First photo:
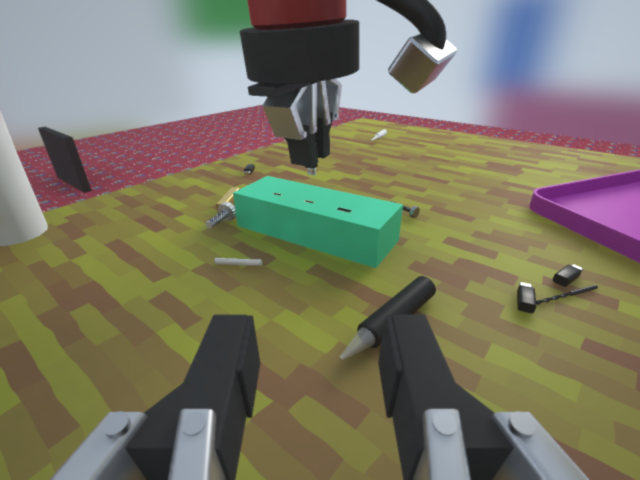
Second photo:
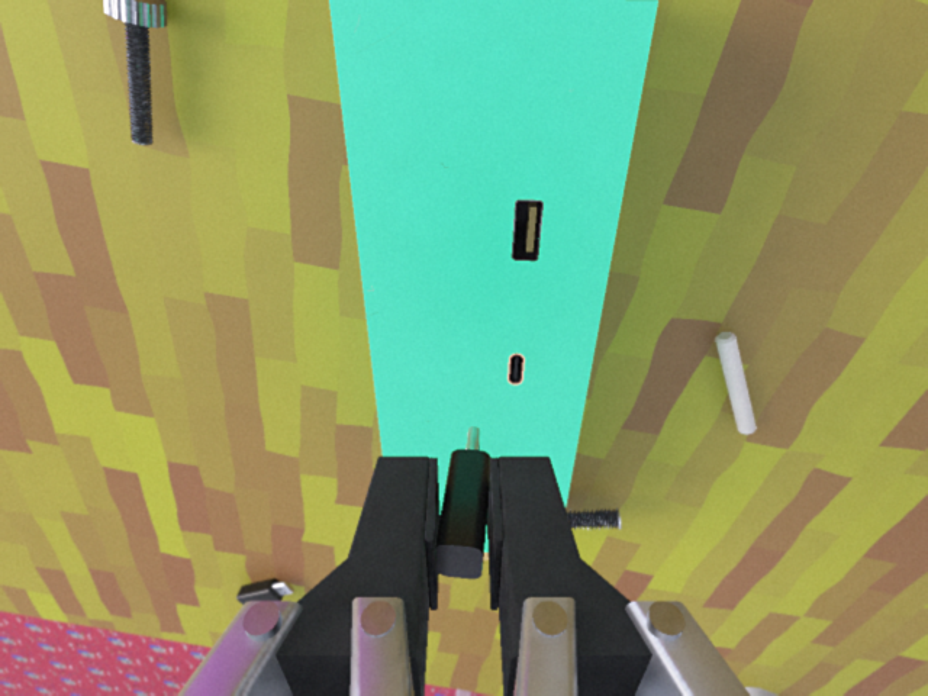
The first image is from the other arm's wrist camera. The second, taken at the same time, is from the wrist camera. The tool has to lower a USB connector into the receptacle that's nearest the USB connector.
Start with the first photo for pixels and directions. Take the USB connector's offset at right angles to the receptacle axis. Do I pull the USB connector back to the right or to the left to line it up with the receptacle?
left

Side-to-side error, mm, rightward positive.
2.9 mm

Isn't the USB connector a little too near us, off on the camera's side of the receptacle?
No

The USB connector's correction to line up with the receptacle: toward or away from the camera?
Toward
